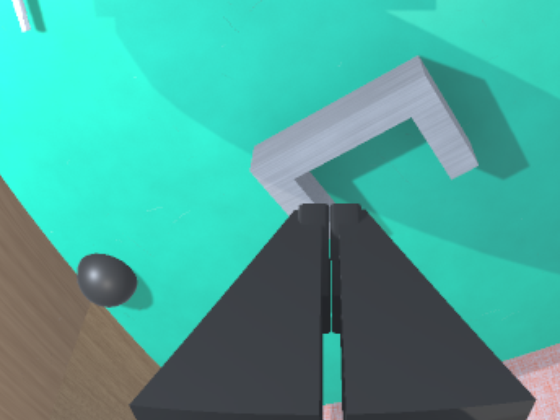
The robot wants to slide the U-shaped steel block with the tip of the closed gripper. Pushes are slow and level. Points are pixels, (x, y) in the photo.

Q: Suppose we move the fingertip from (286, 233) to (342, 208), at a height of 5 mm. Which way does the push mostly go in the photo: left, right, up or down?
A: right

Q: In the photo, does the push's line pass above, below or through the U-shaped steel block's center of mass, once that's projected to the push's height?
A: Below it

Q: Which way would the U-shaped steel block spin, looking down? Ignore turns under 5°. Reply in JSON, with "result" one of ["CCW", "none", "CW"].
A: {"result": "CCW"}
